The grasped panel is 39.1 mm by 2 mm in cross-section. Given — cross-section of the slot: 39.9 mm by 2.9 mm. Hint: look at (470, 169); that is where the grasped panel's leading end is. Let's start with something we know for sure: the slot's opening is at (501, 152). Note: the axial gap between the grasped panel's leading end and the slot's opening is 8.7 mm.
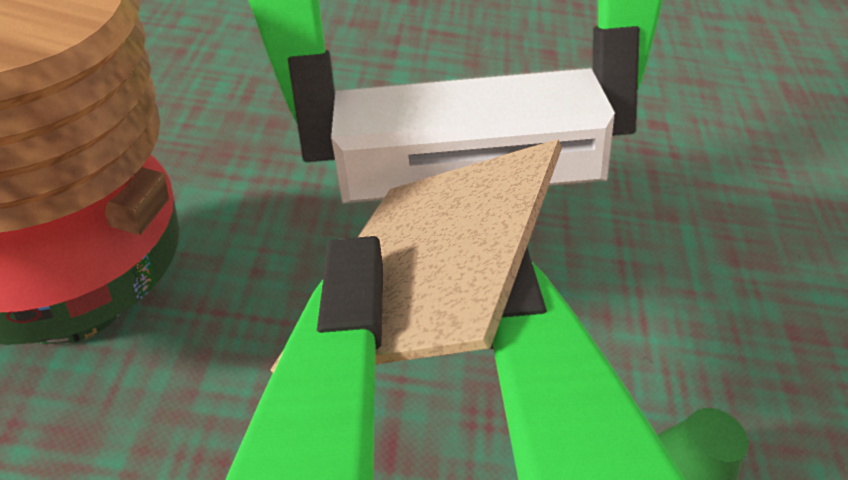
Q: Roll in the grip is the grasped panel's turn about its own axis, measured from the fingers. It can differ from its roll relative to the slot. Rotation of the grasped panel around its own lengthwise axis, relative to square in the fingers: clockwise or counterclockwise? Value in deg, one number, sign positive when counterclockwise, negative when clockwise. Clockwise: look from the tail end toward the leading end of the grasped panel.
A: 24

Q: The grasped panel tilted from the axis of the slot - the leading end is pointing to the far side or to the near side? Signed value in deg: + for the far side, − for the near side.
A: 6

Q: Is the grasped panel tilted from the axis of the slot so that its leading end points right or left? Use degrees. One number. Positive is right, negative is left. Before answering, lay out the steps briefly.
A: Leading end at (470, 169)
30 mm back along its center line: (423, 258)
If it were straight, that would be at (488, 265)
The difference has a component of 62.1 px left
At about 5.83 px/mm, that's 62.1 / 5.83 = 10.7 mm
Its tail end leans asin(10.7 / 30) = 21° that way, so its leading end points right
Final answer: 21

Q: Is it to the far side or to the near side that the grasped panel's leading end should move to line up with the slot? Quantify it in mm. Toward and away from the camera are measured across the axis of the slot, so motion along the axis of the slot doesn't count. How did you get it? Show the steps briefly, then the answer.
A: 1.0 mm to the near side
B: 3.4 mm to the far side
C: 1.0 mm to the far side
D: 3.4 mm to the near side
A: Leading end at (470, 169), slot at (501, 152)
Gap along the axis ≈ 8.7 mm
Pushed straight in, it lands at (466, 146)
Its miss has a component of 13.4 px to the near side
Scale that way ≈ 3.99 px/mm
Offset = 13.4 / 3.99 = 3.4 mm
Final answer: B

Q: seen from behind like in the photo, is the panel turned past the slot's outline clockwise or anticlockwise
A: anticlockwise

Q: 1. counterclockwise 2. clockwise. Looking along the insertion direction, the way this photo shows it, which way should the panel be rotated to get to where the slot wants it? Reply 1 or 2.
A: 2
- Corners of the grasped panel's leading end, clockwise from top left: (390, 188), (558, 138), (562, 147), (394, 195)
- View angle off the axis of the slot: 33°
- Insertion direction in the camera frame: [-0.05, -0.63, 0.78]
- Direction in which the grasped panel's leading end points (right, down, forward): [0.32, -0.59, 0.74]
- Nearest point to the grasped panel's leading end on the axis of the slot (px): (507, 174)
